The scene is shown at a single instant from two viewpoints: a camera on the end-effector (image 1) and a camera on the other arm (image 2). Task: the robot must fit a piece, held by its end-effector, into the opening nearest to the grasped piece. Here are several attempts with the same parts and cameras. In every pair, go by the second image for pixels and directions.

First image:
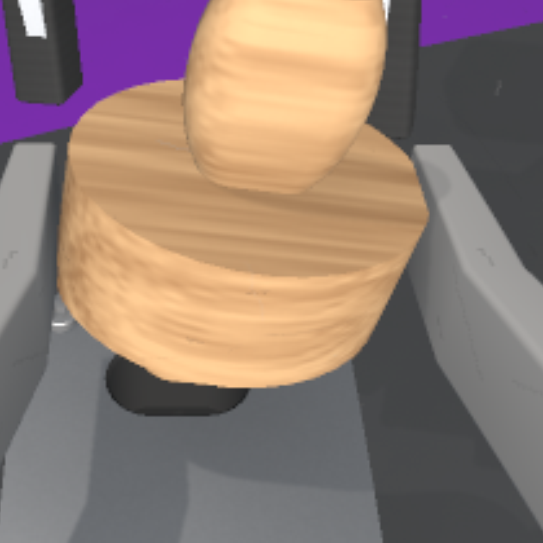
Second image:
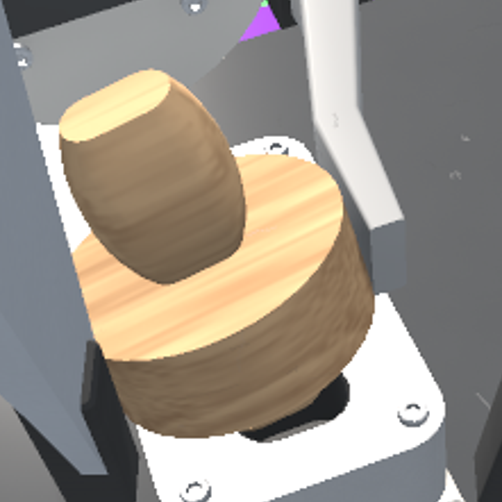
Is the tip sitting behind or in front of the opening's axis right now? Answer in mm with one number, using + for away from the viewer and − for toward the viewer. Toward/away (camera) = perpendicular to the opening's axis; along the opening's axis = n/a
-1.1

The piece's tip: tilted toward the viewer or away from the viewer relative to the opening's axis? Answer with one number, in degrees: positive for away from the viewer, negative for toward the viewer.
0.0

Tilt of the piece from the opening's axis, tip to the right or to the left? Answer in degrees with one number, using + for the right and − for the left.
8.8

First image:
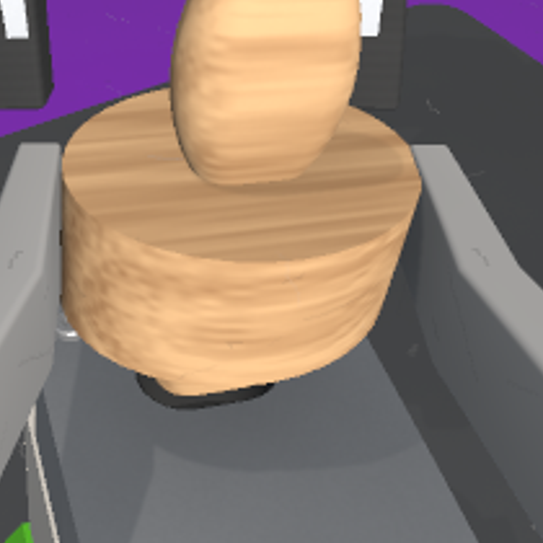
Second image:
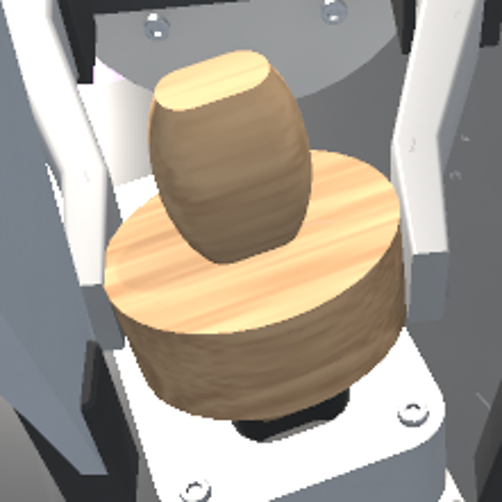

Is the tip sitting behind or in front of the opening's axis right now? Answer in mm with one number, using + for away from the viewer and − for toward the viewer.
1.0

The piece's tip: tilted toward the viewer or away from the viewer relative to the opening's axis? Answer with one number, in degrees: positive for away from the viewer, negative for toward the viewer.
0.0

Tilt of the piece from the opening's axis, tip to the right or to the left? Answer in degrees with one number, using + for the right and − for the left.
0.2

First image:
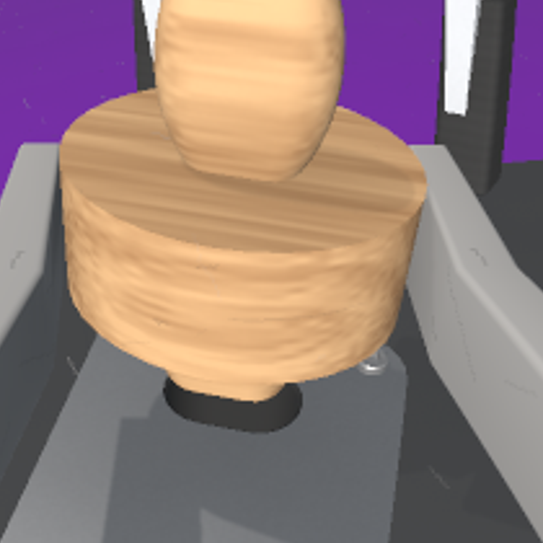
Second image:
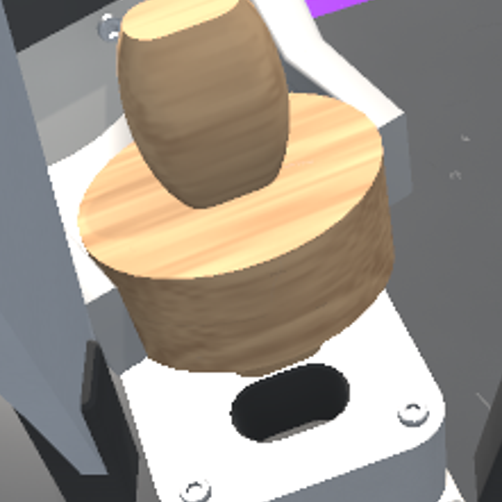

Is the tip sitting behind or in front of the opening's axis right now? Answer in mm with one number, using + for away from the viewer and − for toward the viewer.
4.1

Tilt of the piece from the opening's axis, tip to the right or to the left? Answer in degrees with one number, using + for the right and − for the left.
1.4
